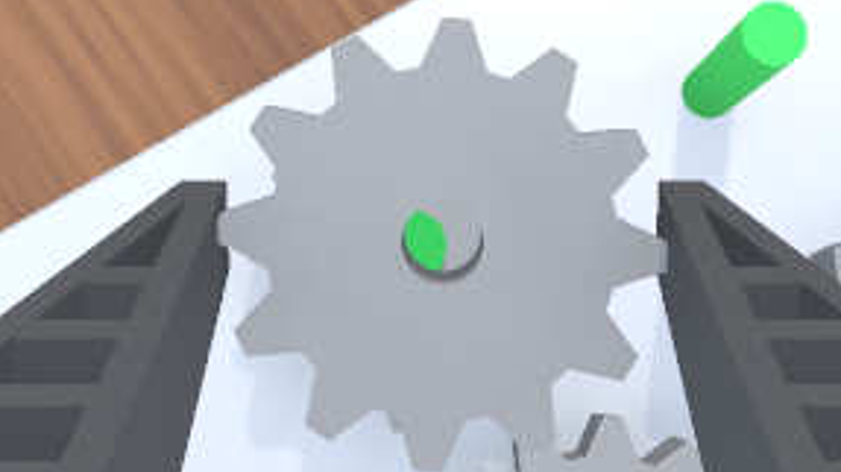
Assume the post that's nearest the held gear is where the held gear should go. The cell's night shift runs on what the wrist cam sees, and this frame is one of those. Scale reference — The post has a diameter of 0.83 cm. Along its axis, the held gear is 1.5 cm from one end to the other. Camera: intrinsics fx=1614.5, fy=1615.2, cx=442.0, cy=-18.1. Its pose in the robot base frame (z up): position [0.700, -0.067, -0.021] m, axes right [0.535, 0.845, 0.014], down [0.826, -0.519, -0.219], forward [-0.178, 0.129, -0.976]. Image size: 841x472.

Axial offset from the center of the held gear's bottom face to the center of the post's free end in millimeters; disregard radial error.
Hard to tell from nearly end-on: probably 6 to 27 mm. A side view would settle it.
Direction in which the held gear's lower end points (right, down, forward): [0.00, 0.09, 1.00]
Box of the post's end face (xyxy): [379, 211, 446, 279]
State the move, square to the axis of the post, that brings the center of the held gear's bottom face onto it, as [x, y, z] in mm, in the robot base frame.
[-1.3, -3.3, 0.0]
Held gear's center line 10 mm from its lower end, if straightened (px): [443, 226]
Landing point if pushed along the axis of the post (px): [441, 239]
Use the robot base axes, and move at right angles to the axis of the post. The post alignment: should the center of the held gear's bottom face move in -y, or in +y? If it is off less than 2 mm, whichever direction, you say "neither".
-y
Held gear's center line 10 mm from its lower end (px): [442, 239]
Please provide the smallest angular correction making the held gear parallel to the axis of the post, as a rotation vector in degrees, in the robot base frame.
[-5, -6, 0]
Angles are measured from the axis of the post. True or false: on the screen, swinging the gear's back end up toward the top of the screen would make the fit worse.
False
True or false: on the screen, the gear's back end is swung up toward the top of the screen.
False
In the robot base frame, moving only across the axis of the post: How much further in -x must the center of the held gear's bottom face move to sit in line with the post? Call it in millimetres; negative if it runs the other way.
+1.3
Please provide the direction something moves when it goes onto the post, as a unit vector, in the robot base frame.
[0.00, 0.00, -1.00]
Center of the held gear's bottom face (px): [442, 232]
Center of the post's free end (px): [412, 245]
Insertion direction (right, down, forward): [-0.01, 0.22, 0.98]
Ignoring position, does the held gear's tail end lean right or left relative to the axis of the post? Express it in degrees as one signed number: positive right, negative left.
-1
